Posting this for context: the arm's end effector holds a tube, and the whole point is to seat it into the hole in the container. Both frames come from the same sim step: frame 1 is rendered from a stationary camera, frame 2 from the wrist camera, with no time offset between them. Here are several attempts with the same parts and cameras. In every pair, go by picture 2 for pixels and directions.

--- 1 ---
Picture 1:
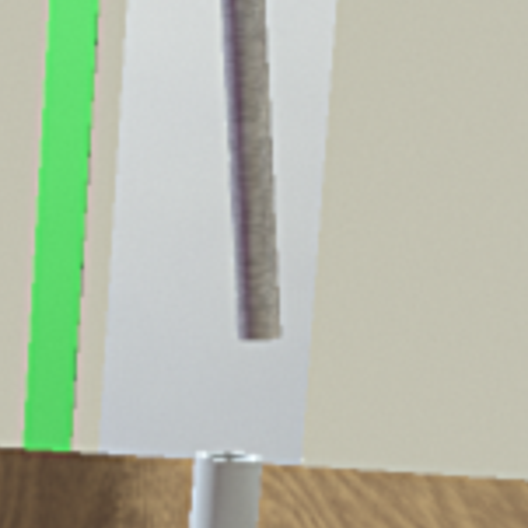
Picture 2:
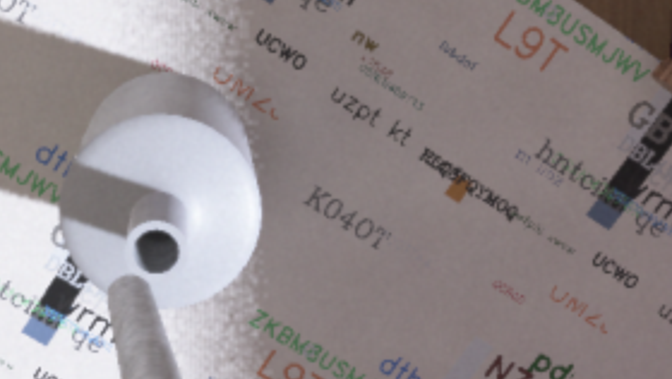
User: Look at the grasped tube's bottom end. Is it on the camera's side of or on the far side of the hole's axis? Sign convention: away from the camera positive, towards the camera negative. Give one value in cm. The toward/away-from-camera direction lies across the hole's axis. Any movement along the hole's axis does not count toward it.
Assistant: 0.3

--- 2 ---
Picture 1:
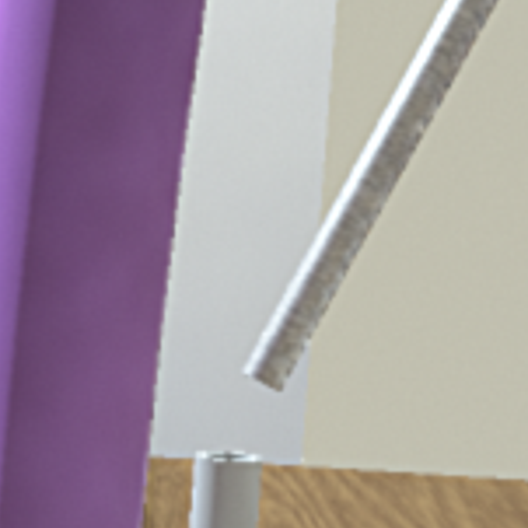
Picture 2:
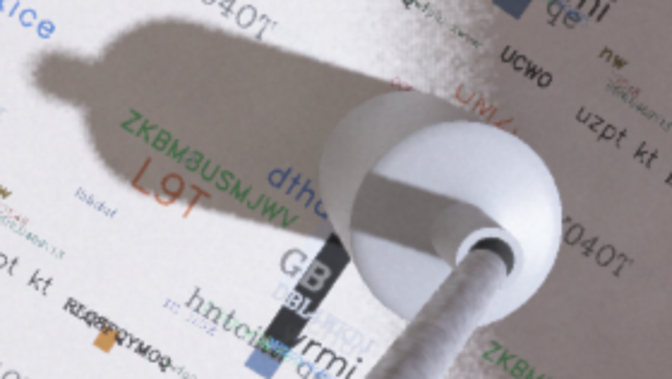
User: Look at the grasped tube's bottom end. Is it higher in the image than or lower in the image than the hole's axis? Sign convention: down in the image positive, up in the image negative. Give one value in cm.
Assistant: -0.2

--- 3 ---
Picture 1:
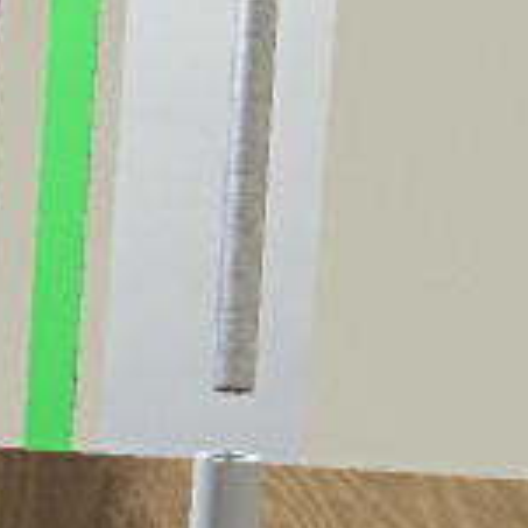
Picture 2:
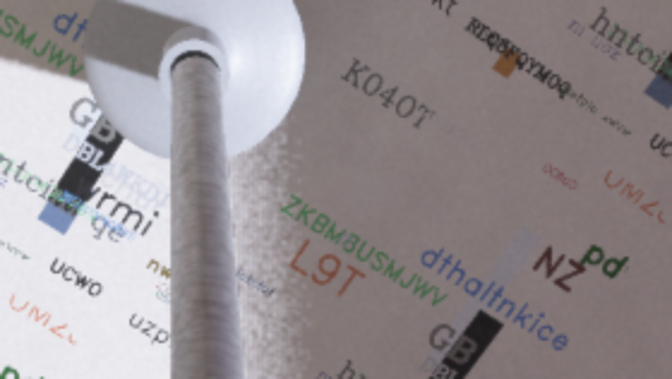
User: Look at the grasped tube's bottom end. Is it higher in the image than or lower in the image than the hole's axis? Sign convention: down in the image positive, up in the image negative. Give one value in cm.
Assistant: -0.2

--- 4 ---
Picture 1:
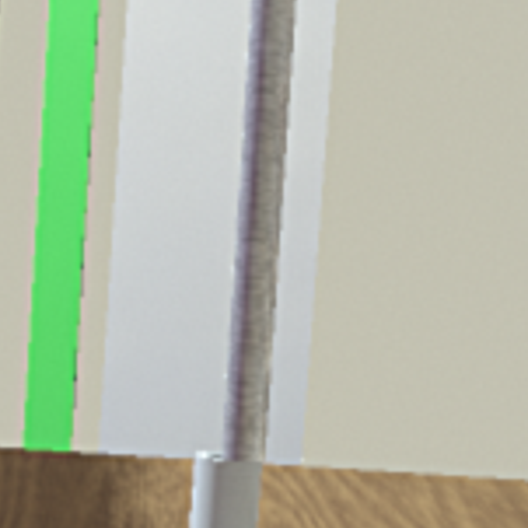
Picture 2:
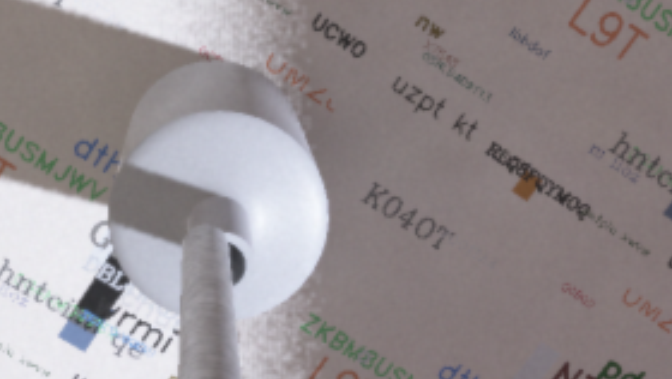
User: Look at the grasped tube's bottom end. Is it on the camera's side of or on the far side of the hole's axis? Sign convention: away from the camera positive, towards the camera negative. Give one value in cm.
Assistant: -0.5

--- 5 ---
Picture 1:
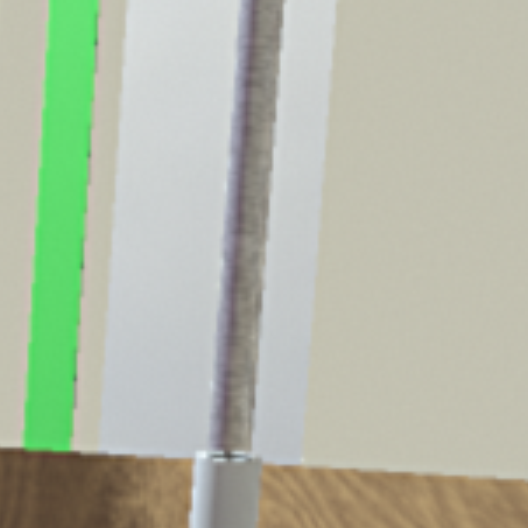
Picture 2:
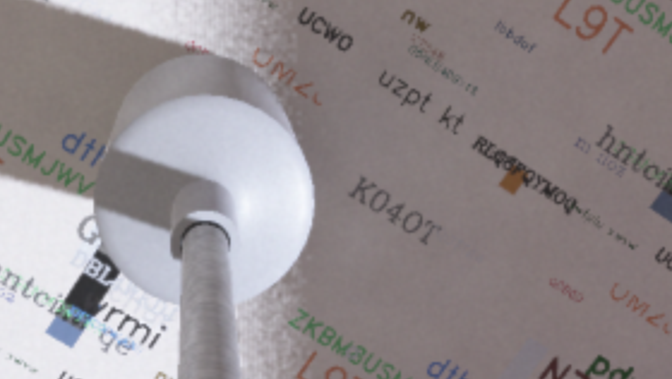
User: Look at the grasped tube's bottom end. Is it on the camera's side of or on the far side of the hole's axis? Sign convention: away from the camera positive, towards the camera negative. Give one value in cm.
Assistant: 0.0

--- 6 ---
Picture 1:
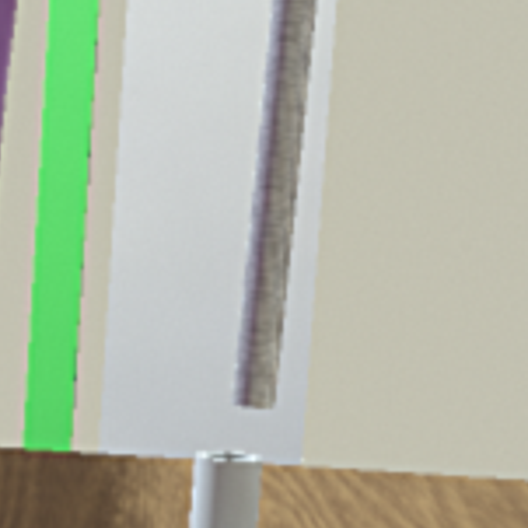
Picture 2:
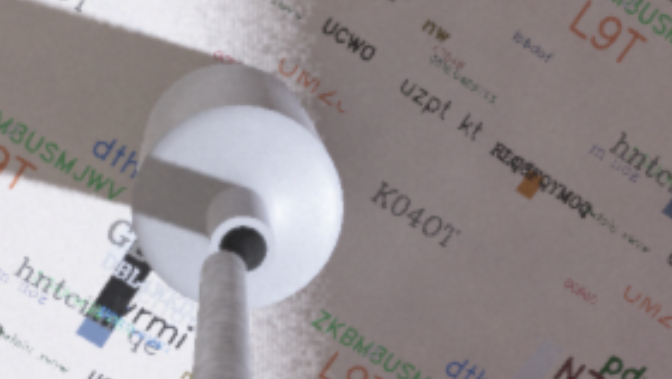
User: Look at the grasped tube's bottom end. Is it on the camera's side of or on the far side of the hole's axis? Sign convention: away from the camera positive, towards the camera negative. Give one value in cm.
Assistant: 0.1
